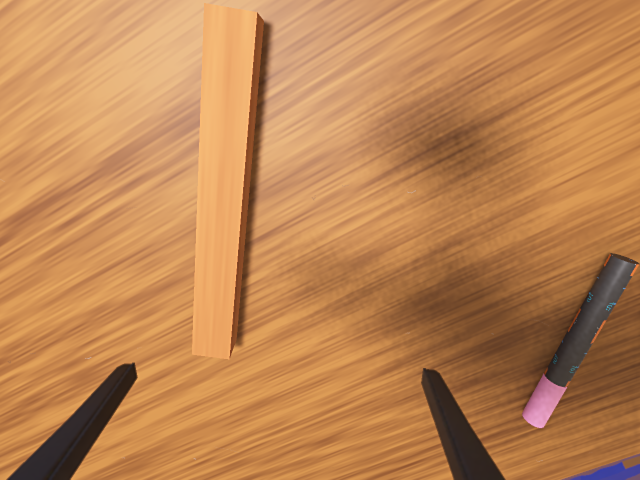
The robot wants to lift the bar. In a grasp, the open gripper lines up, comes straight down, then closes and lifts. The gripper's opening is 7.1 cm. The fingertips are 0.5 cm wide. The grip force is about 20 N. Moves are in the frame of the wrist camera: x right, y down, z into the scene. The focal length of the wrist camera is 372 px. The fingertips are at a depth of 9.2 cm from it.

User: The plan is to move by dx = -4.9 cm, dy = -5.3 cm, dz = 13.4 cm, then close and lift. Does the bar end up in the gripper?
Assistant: Yes

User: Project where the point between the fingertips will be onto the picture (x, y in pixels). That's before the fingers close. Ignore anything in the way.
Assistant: (222, 207)

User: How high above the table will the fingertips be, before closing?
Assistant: 1.1 cm
